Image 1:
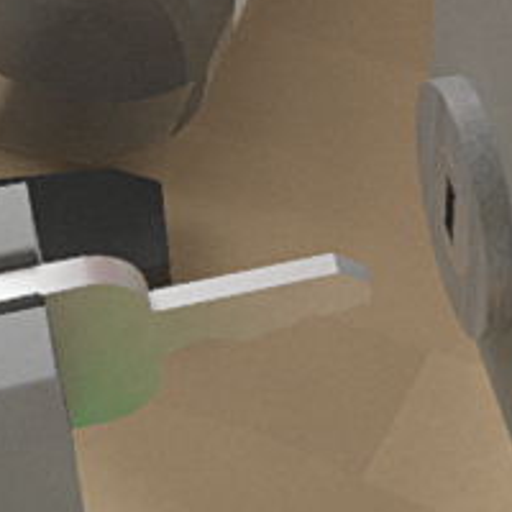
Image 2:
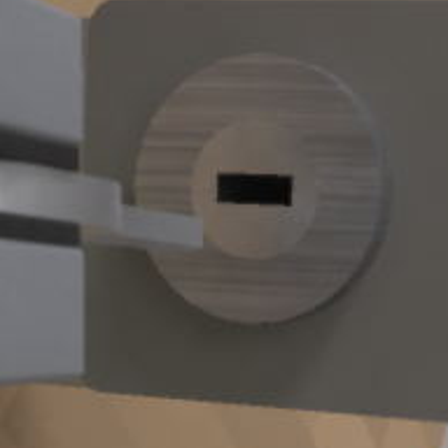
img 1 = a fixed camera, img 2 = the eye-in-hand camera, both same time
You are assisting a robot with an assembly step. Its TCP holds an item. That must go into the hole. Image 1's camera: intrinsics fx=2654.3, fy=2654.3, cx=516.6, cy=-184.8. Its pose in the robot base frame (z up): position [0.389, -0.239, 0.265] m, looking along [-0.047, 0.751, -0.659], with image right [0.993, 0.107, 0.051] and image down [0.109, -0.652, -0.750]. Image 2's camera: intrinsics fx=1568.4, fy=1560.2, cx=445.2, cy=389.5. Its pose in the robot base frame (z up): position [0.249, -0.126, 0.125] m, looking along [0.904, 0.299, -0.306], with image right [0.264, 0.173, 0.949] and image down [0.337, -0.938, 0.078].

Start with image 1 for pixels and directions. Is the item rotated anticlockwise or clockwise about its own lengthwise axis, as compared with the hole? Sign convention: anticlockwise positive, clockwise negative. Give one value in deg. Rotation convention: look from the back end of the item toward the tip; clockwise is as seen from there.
+5

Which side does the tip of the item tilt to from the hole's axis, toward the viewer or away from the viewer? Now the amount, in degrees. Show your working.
If it were straight, the item would be seen about 80° from end-on
It's seen about 85° from end-on
Its back end leans 85 - 80 = 5° away from the viewer, so its tip points toward the viewer
Answer: 5° toward

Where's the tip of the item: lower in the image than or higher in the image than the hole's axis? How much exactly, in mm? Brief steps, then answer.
Tip at [368, 282], hole at [450, 209]
Gap along the axis ≈ 9.8 mm
Pushed straight in, it lands at [463, 262]
Its miss has a component of 54.5 px toward the bottom of the picture
Scale that way ≈ 10.14 px/mm
Offset = 54.5 / 10.14 = 5.4 mm
Answer: 5.4 mm lower

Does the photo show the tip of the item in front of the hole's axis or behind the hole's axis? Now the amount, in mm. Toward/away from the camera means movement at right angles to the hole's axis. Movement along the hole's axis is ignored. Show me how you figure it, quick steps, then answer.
Image 1: tip at [368, 282], hole at [450, 209]
Image 2: tip at [183, 237], hole at [254, 189]
Let g be the gap along the axis, d the offset away from image 1's camera, and s the offset downward in image 1
s ≈ 5.4 mm
In image 1 it looks 9.3 mm out along the axis: 0.98 g + 0.2 d = 9.3
In image 2 it looks 5.8 mm out along the axis: 0.43 g + 0.76 d + 0.49 s = 5.8
Solving: g = 9.8 mm, d = -1.4 mm
Answer: 1.4 mm in front

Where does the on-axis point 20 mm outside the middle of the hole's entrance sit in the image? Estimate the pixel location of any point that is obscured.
[254, 249]

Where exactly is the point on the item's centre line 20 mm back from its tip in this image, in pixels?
[166, 325]

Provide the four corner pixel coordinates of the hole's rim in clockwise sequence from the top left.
[447, 172], [455, 194], [452, 246], [444, 224]

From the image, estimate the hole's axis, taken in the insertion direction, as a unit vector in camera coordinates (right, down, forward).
[0.95, -0.16, 0.25]

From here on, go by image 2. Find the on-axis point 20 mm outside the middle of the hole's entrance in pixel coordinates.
[153, 174]

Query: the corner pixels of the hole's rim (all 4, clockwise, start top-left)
[217, 172], [293, 175], [291, 206], [216, 202]

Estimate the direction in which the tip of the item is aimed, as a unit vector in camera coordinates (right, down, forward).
[0.37, -0.01, 0.93]

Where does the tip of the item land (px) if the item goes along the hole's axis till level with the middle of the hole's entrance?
[230, 240]

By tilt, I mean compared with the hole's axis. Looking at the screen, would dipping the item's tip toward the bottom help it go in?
No
